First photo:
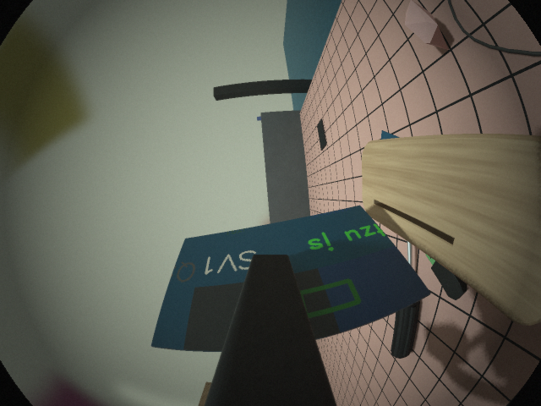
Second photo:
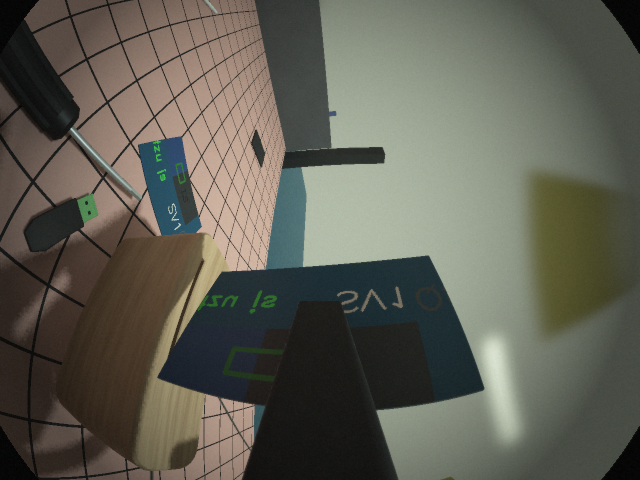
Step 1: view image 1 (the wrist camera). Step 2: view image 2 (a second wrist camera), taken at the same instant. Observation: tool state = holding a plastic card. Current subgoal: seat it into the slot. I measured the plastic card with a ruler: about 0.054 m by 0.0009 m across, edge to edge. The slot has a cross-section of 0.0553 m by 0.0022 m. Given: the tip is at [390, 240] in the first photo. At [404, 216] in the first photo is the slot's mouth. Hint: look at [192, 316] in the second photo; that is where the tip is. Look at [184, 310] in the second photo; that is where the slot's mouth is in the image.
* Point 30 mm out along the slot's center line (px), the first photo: [341, 225]
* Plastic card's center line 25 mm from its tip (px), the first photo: [331, 257]
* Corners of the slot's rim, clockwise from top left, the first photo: [373, 199], [453, 238], [451, 244], [373, 203]
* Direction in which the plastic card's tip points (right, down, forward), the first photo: [0.98, -0.19, 0.00]
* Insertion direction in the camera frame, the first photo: [1.00, -0.09, 0.00]
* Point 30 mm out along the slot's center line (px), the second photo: [249, 315]
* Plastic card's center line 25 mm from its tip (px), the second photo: [252, 320]
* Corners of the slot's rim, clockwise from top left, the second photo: [203, 258], [205, 261], [168, 373], [164, 371]
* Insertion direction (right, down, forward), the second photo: [-1.00, 0.04, 0.07]
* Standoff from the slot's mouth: 10.5 mm
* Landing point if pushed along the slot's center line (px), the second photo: [171, 314]
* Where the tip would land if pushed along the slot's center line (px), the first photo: [410, 236]
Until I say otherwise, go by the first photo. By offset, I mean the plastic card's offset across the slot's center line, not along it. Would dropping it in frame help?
No
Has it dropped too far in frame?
Yes
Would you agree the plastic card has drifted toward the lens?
Yes
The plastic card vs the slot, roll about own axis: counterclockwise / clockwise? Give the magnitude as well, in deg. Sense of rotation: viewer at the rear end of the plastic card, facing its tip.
16 degrees clockwise
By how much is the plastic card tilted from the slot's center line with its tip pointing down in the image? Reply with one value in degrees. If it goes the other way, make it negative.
-6
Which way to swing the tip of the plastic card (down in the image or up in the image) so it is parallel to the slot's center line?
Down
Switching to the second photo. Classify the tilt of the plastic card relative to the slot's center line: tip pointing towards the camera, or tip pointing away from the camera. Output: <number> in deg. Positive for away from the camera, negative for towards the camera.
6
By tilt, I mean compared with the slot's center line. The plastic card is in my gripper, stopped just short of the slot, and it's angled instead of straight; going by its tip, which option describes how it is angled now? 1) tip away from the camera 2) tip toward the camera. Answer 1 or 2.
1
